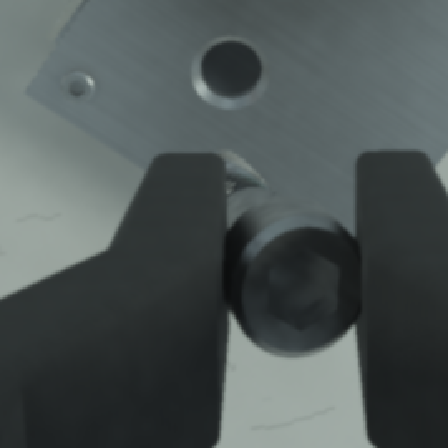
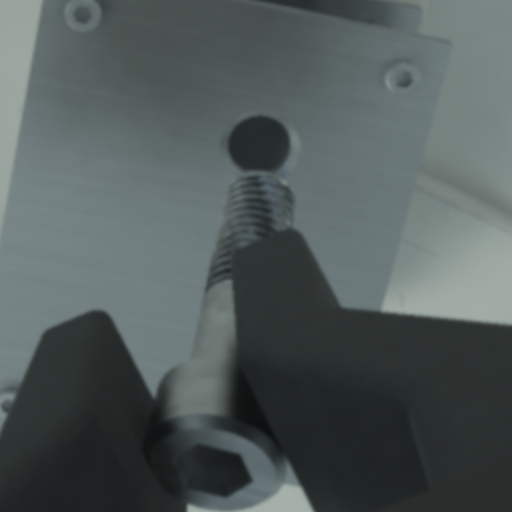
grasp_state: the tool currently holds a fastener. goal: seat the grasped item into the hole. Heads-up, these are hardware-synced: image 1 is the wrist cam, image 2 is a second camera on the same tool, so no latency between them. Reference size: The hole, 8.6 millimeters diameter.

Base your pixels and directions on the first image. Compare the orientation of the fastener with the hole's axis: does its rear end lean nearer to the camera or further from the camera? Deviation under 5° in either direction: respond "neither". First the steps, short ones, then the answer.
Tip at (217, 182)
30 mm back along its center line: (286, 268)
If it were straight, that would be at (197, 343)
The difference has a component of 72.7 px nearer to the camera
At about 9.83 px/mm, that's 72.7 / 9.83 = 7.4 mm
Its rear end leans asin(7.4 / 30) = 14° that way, so its tip points further from the camera
Answer: Nearer
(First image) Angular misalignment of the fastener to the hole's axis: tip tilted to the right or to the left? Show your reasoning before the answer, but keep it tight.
Tip at (217, 182)
30 mm back along its center line: (286, 268)
If it were straight, that would be at (197, 343)
The difference has a component of 78.9 px to the right
At about 11.08 px/mm, that's 78.9 / 11.08 = 7.1 mm
Its rear end leans asin(7.1 / 30) = 14° that way, so its tip points to the left
Answer: Left
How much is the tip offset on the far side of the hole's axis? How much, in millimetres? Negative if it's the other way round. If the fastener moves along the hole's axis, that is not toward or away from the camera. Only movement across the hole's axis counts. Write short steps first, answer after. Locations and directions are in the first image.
The first image: tip at (217, 182), hole at (230, 72)
The second image: tip at (260, 197), hole at (259, 148)
Let g be the gap along the axis, d the offset away from the first image's camera, and s the offset to the right in the first image
s ≈ 0.1 mm
In the first image it looks 12.7 mm out along the axis: 0.38 g + 0.92 d = 12.7
In the second image it looks 5.3 mm out along the axis: 0.35 g - 0.93 d + 0.13 s = 5.3
Solving: g = 24.7 mm, d = 3.6 mm
Answer: 3.6
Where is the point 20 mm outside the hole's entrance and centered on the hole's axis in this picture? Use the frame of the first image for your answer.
(222, 136)
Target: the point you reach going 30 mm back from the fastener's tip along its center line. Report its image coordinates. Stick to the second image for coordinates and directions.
(221, 418)
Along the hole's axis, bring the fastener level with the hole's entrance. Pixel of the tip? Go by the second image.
(251, 124)
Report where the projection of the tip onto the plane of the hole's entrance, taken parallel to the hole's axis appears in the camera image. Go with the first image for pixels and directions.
(228, 96)
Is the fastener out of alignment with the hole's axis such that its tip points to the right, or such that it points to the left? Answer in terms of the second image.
Right
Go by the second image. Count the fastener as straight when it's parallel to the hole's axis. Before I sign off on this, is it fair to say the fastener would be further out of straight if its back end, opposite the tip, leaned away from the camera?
Yes
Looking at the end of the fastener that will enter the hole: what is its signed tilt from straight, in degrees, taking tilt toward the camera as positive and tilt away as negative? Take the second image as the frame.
17°
